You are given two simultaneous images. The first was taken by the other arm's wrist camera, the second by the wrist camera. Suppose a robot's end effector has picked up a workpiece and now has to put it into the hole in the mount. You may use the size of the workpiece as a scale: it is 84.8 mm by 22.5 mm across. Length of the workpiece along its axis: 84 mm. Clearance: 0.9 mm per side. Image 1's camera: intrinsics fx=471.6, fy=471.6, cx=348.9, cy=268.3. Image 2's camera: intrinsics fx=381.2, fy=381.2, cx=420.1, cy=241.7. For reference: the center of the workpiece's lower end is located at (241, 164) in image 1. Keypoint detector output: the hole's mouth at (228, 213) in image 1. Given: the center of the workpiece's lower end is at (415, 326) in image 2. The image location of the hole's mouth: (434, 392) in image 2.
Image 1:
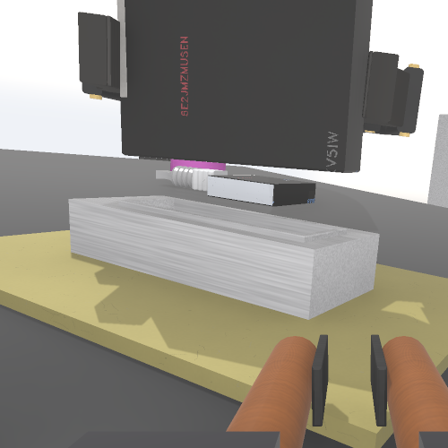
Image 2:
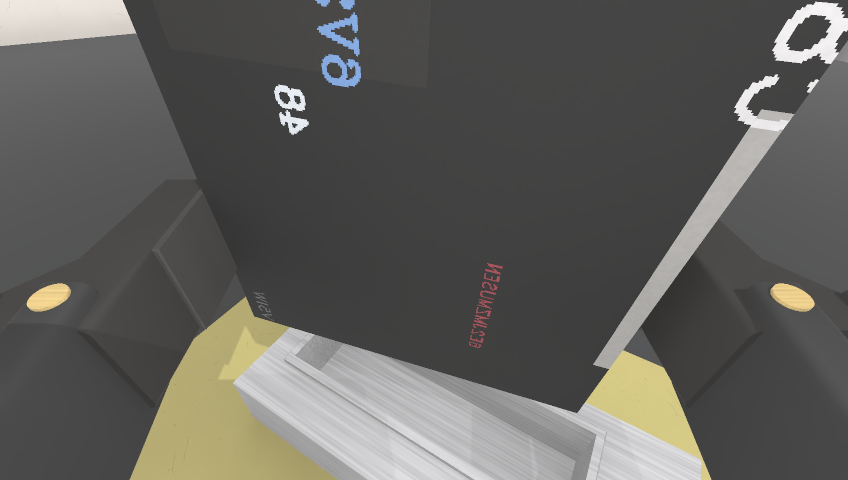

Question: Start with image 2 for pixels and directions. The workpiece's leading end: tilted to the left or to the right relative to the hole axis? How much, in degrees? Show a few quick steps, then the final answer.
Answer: Leading end at (415, 326)
50 mm back along its center line: (424, 166)
If it were straight, that would be at (417, 164)
The difference has a component of 6.4 px to the right
At about 5.4 px/mm, that's 6.4 / 5.4 = 1.2 mm
Its top leans asin(1.2 / 50) = 1° that way, so its leading end points to the left
Answer: 1° left
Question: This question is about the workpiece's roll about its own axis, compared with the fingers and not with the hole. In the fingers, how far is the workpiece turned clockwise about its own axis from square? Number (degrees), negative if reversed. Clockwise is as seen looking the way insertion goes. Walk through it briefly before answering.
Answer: Across its leading end, its midline runs from (278, 288) to (574, 371)
Square in the fingers, that would run from (259, 322) to (567, 330)
So it's rolled about 17° clockwise
Answer: 17
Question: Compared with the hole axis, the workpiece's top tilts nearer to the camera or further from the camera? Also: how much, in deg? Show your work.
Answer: Leading end at (415, 326)
50 mm back along its center line: (424, 166)
If it were straight, that would be at (417, 164)
The difference has a component of 1.9 px nearer to the camera
At about 2.77 px/mm, that's 1.9 / 2.77 = 0.7 mm
Its top leans asin(0.7 / 50) = 1° that way, so its leading end points further from the camera
Answer: 1° nearer
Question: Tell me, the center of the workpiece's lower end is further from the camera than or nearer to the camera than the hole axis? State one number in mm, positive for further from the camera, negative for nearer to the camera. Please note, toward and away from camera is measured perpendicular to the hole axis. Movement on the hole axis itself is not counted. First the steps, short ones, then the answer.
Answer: Image 2: leading end at (415, 326), hole at (434, 392)
Image 1: leading end at (241, 164), hole at (228, 213)
Let g be the gap along the axis, d the offset away from image 2's camera, and s the offset to the right in image 2
s ≈ -6.3 mm
In image 2 it looks 15.9 mm out along the axis: 0.46 g + 0.89 d + 0.05 s = 15.9
In image 1 it looks 18.6 mm out along the axis: 0.99 g - 0.14 d + 0.03 s = 18.6
Solving: g = 20.1 mm, d = 7.8 mm
Answer: 7.8
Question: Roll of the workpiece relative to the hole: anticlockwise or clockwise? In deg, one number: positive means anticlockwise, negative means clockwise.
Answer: 14
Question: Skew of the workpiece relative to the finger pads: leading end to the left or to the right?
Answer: Left
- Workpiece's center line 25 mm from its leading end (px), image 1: (243, 92)
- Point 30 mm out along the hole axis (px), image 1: (231, 135)
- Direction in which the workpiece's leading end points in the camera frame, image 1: [-0.07, 0.97, 0.22]
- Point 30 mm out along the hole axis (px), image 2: (439, 330)
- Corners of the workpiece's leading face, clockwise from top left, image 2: (297, 264), (574, 337), (574, 411), (257, 316)
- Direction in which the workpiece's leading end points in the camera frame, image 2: [-0.04, 0.74, 0.67]
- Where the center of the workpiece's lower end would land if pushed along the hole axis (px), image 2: (414, 366)
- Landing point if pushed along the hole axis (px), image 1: (239, 218)
